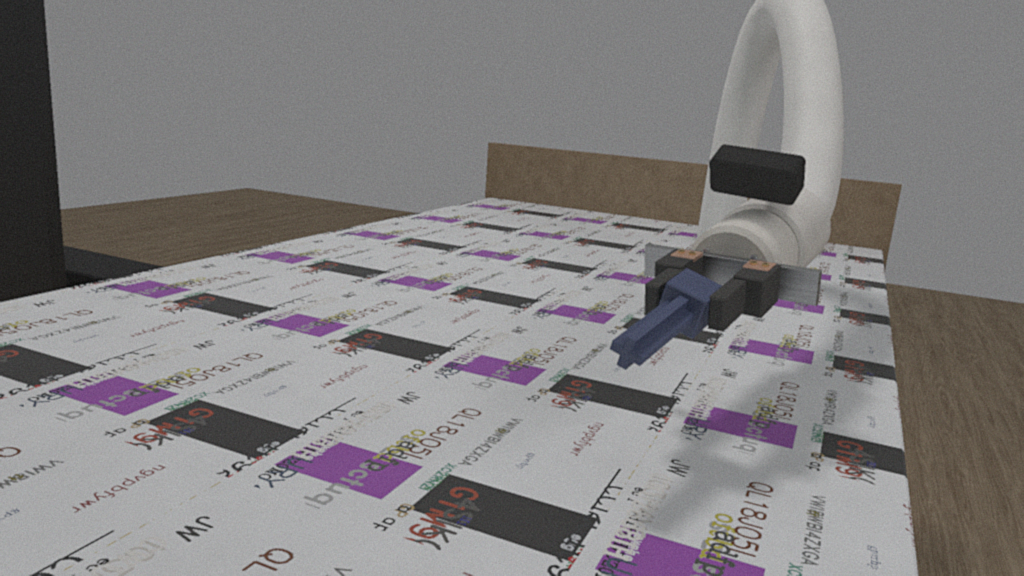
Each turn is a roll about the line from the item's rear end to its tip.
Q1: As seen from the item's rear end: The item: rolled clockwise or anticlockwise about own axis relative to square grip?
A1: anticlockwise

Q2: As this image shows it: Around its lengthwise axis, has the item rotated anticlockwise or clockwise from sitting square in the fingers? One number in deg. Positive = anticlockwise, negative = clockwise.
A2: -17

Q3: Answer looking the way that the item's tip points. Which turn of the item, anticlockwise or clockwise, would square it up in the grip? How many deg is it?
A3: 17° clockwise

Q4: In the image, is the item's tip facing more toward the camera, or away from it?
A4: toward
